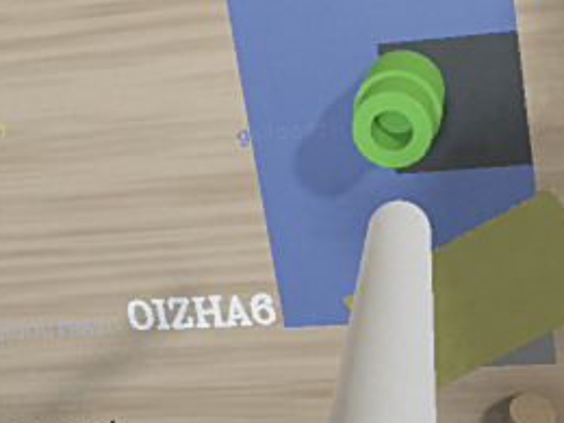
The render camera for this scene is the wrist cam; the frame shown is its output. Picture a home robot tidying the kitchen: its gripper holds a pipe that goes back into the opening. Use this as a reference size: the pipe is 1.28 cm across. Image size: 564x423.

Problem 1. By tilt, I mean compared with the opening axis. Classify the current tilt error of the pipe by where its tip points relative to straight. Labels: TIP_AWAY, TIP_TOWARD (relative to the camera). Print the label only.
TIP_AWAY

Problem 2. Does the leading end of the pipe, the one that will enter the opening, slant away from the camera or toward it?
away

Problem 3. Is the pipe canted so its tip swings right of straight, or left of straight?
Left

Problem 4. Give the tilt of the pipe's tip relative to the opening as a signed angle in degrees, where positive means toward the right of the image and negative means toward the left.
-2.0°

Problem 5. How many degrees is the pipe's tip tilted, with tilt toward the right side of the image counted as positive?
-2.0°

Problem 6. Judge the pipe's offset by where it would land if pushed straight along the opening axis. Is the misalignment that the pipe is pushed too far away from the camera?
No

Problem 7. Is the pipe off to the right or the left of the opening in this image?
The right

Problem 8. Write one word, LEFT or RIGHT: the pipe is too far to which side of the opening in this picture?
RIGHT
